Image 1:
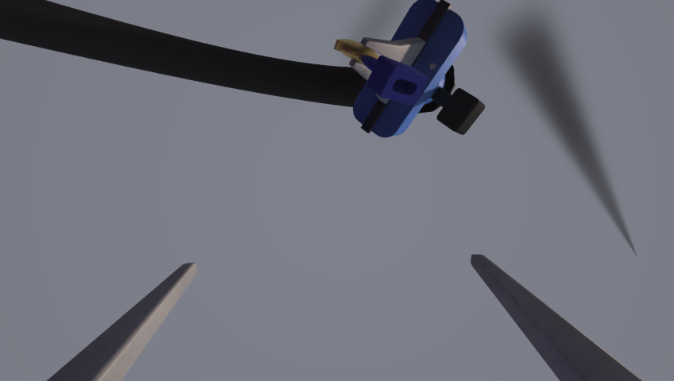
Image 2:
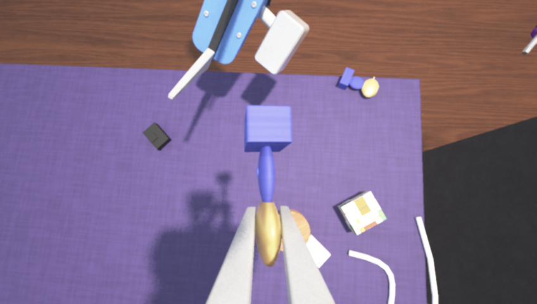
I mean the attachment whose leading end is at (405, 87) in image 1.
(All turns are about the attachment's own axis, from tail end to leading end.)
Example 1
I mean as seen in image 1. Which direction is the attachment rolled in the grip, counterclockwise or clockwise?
Counterclockwise
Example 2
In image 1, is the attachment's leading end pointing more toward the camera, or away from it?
Toward
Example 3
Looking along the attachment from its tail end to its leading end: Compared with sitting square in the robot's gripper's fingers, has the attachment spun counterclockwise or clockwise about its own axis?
Clockwise
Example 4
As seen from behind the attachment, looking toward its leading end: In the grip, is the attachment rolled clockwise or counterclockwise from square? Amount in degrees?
7° clockwise
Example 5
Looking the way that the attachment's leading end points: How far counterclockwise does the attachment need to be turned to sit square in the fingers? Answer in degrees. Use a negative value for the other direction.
7
